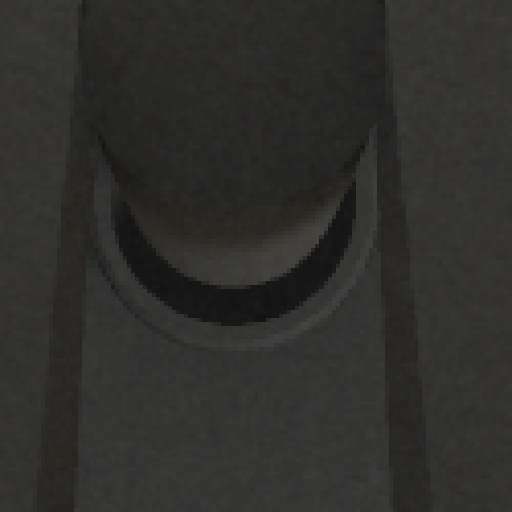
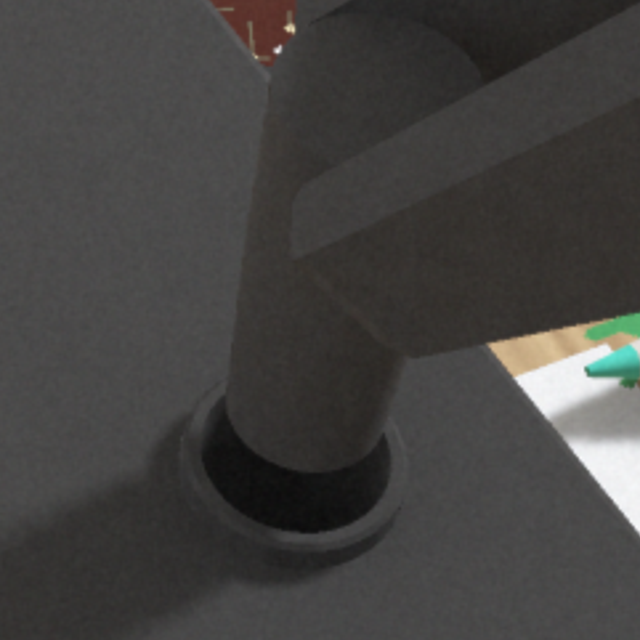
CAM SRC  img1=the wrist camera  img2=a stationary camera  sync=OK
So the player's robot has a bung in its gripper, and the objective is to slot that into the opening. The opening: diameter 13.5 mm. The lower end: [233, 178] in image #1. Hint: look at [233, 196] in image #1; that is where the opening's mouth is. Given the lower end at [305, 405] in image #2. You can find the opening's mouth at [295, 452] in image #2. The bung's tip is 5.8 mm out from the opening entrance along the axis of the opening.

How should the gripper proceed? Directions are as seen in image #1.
It's lined up and straight, so push it straight in.
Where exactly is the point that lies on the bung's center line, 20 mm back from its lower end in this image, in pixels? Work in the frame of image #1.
[233, 110]
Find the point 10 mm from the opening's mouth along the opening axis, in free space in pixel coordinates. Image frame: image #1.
[233, 166]
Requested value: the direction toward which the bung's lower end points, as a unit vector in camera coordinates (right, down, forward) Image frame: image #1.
[0.00, 0.37, 0.93]
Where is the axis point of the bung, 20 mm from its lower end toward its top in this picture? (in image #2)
[346, 229]
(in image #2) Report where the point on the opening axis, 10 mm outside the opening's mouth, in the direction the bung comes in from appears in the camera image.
[314, 370]
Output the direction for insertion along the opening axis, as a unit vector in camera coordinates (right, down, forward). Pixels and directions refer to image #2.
[0.02, 0.67, 0.74]
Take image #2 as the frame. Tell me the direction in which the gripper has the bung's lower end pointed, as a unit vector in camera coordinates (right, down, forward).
[0.02, 0.67, 0.74]
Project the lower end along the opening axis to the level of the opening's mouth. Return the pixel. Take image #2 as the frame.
[294, 452]
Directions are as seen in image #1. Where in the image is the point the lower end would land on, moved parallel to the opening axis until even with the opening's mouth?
[233, 195]
